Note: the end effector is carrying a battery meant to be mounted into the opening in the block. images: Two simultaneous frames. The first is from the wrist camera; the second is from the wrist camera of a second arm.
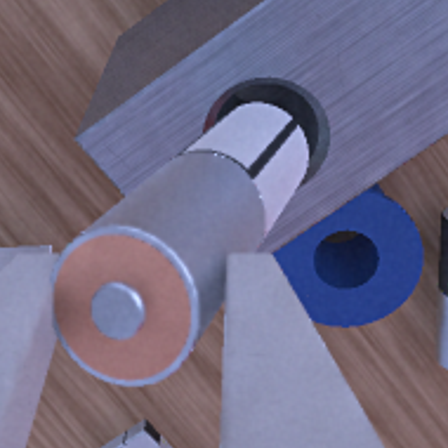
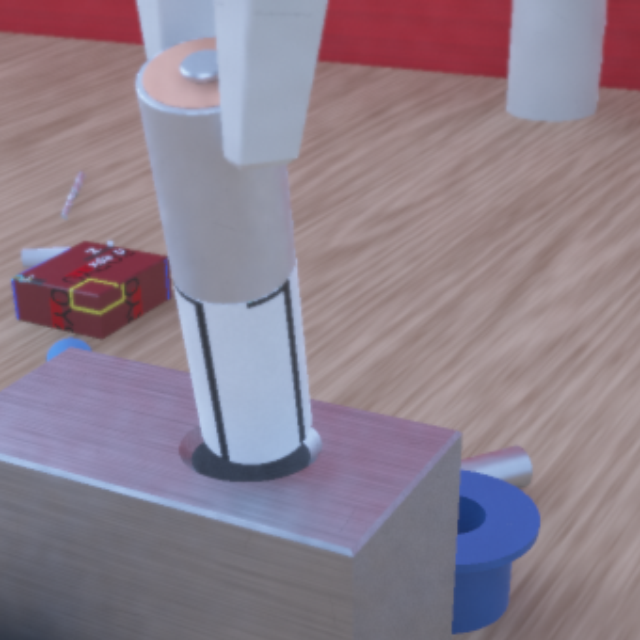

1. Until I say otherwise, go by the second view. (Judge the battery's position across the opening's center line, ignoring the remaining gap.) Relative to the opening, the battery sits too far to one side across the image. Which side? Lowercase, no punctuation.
right

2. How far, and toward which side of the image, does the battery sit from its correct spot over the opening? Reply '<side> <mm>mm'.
right 1.2mm

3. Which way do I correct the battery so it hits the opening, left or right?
left

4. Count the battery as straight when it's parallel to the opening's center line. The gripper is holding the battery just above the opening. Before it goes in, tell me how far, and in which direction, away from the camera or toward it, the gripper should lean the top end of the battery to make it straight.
17.9 degrees, away from the camera

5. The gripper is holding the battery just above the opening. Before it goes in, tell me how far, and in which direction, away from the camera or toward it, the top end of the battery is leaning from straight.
17.9 degrees, toward the camera

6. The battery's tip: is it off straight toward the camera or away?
Away, by 17.9°.

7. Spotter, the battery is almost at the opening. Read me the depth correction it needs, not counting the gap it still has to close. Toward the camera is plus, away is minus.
-0.9 mm

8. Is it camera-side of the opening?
Yes.

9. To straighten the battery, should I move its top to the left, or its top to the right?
Top to the right
